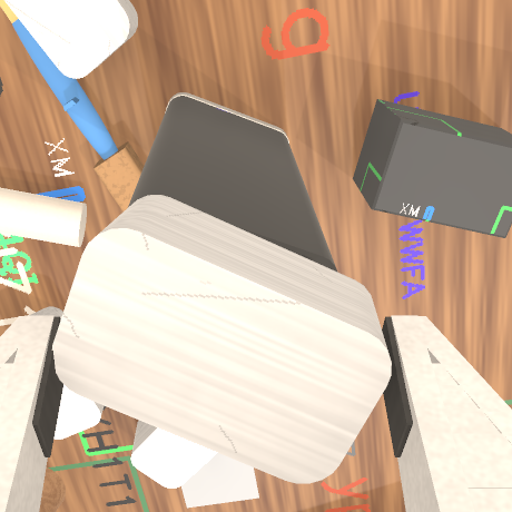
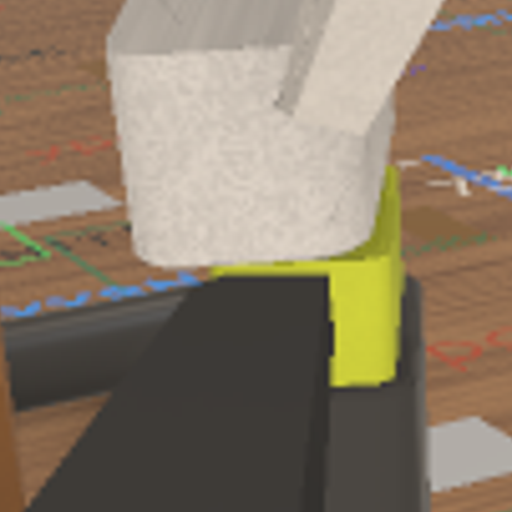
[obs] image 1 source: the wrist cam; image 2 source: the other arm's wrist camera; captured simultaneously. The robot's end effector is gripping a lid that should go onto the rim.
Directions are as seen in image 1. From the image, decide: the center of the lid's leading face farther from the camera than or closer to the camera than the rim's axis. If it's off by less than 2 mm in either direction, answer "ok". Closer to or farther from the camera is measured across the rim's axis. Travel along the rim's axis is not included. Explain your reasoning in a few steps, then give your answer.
Image 1: leading end at [232, 308], rim at [221, 319]
Image 2: leading end at [272, 182], rim at [309, 211]
Let g be the gap along the axis, d the offset away from image 1's camera, and s the offset to the right in image 1
s ≈ 1.6 mm
In image 1 it looks -1.5 mm out along the axis: 0.43 g + 0.9 d - 0.02 s = -1.5
In image 2 it looks 2.8 mm out along the axis: 0.96 g + 0.08 d + 0.27 s = 2.8
Solving: g = 2.7 mm, d = -2.9 mm
Answer: closer
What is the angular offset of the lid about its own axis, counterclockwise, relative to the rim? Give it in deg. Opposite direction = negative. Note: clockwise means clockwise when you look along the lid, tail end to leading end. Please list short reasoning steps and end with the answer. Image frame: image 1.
Across its leading end, its midline runs from [110, 254] to [350, 359]
Matched to the rim, that would run from [108, 261] to [353, 353]
So it's rolled about 3° clockwise
Answer: -3
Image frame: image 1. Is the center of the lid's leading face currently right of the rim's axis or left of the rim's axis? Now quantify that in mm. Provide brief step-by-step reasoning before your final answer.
Leading end at [232, 308], rim at [221, 319]
Gap along the axis ≈ 2.7 mm
Pushed straight on, it lands at [232, 299]
Its miss has a component of 11.7 px right
Scale that way ≈ 7.21 px/mm
Offset = 11.7 / 7.21 = 1.6 mm
Answer: right, 1.6 mm
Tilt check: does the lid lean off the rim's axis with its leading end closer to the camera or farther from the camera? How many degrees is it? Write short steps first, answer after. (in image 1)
If it were straight, the lid would be seen about 24° from end-on
It's seen about 19° from end-on
Its tail end leans 24 - 19 = 5° closer to the camera, so its leading end points farther from the camera
Answer: farther, 5 degrees
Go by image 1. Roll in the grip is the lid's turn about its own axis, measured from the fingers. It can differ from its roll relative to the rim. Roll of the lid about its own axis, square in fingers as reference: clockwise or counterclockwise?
clockwise
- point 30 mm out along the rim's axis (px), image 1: [220, 444]
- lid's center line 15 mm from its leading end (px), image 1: [221, 350]
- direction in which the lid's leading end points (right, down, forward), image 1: [0.10, -0.44, 0.89]
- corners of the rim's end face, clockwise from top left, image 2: [239, 169], [398, 164], [389, 259], [207, 265]
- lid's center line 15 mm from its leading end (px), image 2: [253, 28]
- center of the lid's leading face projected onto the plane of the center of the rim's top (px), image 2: [273, 210]
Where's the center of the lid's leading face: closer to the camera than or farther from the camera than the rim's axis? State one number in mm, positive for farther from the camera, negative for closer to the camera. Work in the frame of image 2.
0.8
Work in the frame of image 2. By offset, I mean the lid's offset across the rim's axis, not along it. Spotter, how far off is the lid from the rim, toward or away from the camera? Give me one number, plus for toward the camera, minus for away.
-0.8 mm
